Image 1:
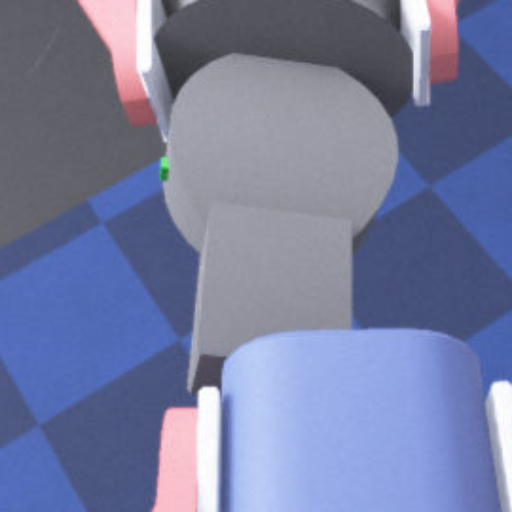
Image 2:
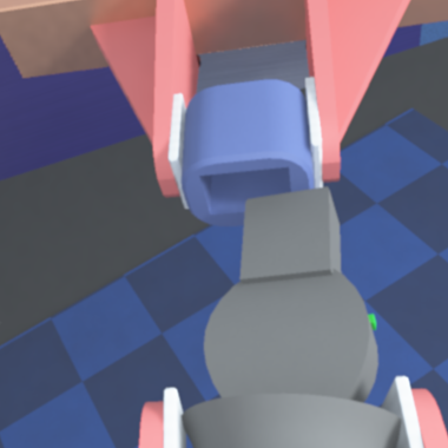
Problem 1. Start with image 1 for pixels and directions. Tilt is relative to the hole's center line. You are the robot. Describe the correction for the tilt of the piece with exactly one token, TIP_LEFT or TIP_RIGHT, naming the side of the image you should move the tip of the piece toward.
TIP_RIGHT
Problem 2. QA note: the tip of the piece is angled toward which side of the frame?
Left
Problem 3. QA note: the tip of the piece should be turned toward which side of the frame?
Right
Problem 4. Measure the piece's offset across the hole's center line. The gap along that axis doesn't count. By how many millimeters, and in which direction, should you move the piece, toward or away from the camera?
5.3 mm toward the camera
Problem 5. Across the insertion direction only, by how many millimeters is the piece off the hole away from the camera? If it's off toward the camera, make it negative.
+5.3 mm
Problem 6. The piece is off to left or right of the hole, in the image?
Left
